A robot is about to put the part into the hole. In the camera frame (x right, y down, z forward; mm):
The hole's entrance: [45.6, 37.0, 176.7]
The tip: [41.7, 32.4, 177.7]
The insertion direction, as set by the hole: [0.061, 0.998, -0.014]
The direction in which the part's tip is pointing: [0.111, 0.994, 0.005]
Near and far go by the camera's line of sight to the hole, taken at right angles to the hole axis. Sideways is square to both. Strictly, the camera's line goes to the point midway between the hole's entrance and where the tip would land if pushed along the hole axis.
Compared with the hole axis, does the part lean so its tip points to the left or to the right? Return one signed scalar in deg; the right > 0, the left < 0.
3
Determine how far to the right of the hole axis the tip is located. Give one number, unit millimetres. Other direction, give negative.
-3.7
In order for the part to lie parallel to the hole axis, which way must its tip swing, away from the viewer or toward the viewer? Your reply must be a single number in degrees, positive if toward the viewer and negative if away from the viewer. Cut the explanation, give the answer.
2
